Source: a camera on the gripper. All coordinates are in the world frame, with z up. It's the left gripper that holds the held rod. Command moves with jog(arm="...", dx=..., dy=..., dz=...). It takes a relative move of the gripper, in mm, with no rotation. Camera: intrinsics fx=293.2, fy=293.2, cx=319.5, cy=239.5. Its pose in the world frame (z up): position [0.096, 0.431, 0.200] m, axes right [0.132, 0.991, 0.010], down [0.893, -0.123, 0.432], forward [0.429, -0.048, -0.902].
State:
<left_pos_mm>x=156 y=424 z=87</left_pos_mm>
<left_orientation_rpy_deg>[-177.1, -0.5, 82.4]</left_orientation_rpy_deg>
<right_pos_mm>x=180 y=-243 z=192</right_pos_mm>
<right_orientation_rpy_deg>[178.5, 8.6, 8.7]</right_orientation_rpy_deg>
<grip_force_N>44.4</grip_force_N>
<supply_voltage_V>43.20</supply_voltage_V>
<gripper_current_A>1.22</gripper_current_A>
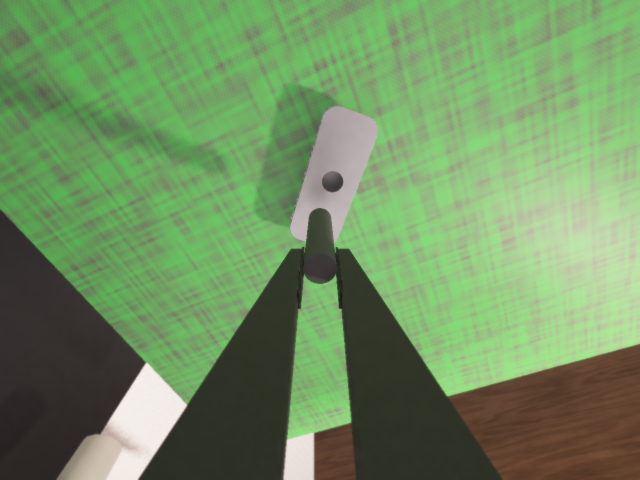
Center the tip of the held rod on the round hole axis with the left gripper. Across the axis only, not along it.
jog(arm="left", dx=-14, dy=10, dz=0)
